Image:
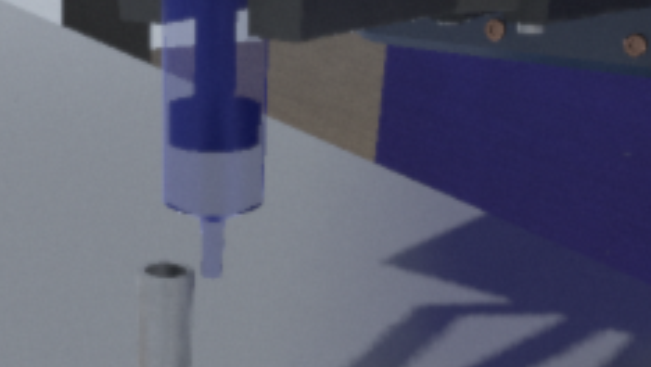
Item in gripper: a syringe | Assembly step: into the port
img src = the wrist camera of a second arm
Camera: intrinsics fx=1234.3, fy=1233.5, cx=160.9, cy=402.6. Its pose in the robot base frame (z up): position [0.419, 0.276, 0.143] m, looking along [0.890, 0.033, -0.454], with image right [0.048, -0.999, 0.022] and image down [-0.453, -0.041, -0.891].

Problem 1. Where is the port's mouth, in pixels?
x=165, y=270

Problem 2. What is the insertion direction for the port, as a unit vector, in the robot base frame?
[0.00, 0.00, -1.00]

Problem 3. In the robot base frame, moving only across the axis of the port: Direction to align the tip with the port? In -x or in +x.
+x

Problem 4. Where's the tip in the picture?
x=212, y=275

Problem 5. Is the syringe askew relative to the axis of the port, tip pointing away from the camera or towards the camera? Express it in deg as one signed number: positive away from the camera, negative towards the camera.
-1

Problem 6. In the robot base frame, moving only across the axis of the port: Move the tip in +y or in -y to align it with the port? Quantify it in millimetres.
8 mm +y

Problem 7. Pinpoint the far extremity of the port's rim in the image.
x=166, y=263

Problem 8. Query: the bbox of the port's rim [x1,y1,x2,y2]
[144, 263, 187, 278]

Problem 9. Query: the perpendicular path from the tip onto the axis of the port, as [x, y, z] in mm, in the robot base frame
[6.9, 8.1, 0.0]

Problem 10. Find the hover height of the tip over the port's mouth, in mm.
2

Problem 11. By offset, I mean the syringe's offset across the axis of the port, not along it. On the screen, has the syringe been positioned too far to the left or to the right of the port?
It has been positioned too far to the right.

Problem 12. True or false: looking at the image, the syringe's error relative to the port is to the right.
True

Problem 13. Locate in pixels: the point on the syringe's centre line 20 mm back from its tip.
x=213, y=158

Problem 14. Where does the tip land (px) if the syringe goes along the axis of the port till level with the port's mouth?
x=211, y=286

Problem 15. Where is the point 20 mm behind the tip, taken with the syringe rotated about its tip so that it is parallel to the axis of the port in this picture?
x=217, y=159

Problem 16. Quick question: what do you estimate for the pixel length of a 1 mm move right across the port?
5.7

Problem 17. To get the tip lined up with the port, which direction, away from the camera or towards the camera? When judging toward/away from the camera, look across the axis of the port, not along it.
away

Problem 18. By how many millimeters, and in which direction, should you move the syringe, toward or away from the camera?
7 mm away from the camera

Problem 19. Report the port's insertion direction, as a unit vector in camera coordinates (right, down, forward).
[-0.02, 0.89, 0.45]

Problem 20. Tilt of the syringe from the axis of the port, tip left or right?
right

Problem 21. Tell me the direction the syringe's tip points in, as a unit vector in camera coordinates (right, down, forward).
[0.00, 0.90, 0.43]

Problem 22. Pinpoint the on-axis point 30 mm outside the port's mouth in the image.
x=170, y=98
